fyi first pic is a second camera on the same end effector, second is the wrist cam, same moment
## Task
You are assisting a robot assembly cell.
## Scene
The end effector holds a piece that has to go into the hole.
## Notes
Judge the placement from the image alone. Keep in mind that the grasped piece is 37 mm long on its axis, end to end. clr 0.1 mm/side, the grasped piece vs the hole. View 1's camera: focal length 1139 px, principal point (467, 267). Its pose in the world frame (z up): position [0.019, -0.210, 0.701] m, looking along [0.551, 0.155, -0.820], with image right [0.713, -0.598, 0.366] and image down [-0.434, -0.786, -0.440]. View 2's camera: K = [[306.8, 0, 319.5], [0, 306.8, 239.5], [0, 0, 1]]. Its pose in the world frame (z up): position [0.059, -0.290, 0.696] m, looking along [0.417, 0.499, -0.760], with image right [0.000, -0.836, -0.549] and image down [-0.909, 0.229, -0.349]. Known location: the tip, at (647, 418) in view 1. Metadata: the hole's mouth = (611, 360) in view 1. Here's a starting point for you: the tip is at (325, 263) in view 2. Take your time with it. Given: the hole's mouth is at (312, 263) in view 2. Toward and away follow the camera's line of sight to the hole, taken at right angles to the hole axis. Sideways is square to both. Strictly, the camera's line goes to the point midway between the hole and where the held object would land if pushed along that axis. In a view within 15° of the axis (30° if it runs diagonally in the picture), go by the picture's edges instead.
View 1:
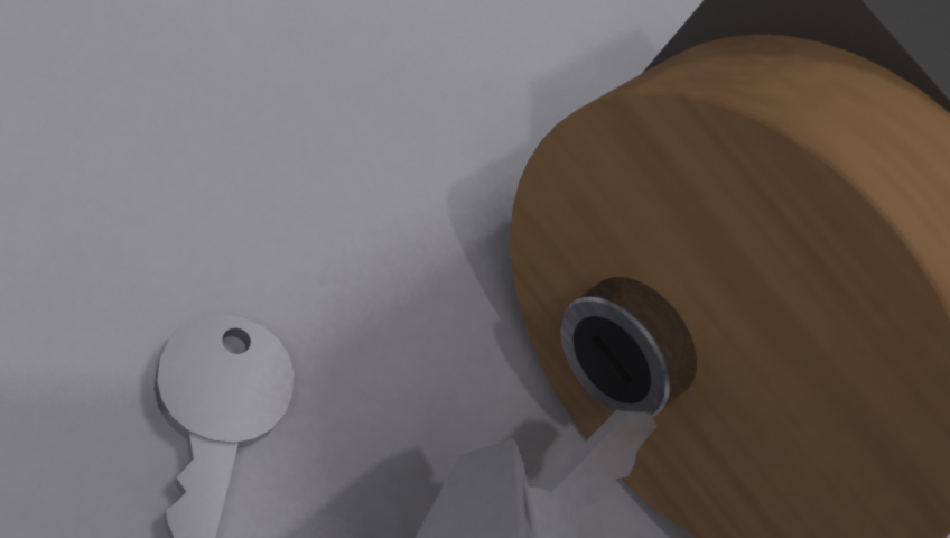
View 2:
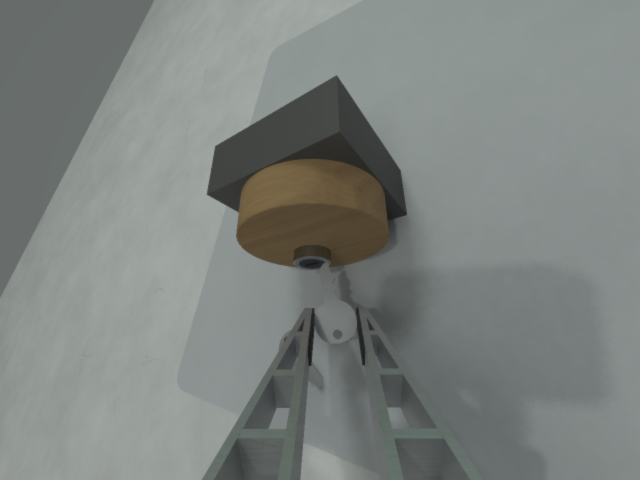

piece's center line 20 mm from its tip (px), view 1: (550, 521)
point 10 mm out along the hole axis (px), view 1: (561, 397)
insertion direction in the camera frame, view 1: [0.71, -0.44, 0.55]
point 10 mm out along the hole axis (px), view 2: (312, 283)
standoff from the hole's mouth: 2.3 mm
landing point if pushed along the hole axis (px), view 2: (325, 259)
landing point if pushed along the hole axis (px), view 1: (658, 409)
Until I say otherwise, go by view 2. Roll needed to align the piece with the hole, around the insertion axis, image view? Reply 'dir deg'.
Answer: ccw 30
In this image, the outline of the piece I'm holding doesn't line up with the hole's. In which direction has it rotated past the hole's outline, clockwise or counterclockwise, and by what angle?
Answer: Clockwise, 30°.
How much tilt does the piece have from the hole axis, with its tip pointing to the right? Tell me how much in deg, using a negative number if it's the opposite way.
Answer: -8
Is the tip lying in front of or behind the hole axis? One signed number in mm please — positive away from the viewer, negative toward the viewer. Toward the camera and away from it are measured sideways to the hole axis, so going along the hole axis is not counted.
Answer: -6.2
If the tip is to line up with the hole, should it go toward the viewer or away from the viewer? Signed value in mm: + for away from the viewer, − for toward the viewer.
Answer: 6.2
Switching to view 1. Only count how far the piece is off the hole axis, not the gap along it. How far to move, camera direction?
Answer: 1.3 mm away from the camera.
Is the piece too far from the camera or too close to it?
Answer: Too close to the camera, by 1.3 mm.
